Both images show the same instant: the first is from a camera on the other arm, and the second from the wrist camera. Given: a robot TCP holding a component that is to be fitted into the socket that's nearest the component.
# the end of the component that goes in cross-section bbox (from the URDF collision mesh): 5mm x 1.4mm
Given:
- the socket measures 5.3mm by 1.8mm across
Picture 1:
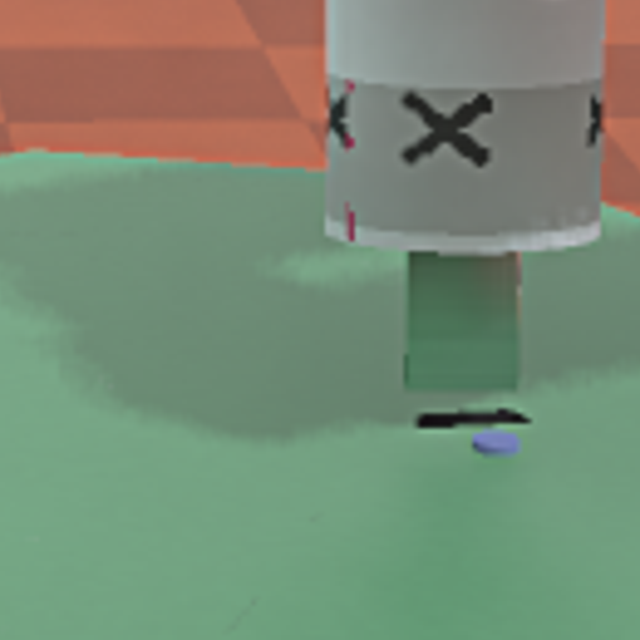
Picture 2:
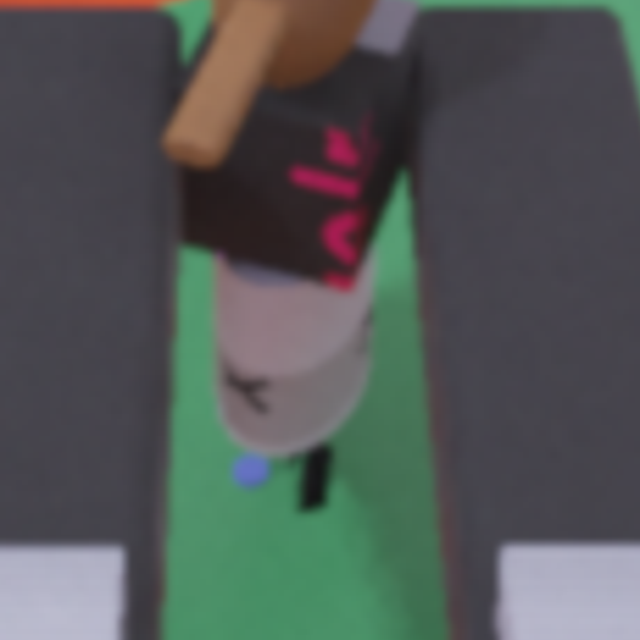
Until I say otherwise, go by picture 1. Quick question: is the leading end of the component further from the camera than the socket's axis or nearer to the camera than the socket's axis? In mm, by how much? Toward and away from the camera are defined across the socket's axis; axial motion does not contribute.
1.5 mm nearer
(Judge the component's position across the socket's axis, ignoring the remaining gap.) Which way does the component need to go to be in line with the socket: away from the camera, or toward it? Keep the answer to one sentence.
It needs to go away from the camera.
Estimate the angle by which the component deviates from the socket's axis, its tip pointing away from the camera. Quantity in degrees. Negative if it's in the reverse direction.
-4
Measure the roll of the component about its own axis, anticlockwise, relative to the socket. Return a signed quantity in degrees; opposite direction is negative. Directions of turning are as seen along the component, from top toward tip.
-14
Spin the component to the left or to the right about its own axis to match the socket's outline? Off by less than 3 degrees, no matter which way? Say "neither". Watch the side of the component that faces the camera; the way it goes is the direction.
right
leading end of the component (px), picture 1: (460, 387)
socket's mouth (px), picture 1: (469, 418)
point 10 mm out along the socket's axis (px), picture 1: (479, 198)
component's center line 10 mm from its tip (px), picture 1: (464, 160)
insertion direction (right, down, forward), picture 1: [-0.04, 0.98, 0.18]
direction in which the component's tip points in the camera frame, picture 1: [-0.01, 0.99, 0.11]
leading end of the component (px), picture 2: (292, 442)
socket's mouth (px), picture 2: (315, 476)
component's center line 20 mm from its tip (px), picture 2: (295, 216)
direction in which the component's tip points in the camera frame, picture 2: [0.00, 0.70, 0.72]
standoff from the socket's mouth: 1.9 mm
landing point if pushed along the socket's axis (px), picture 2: (295, 462)
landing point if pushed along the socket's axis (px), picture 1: (458, 430)
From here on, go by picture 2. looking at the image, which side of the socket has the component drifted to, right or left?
left
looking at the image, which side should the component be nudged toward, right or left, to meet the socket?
right
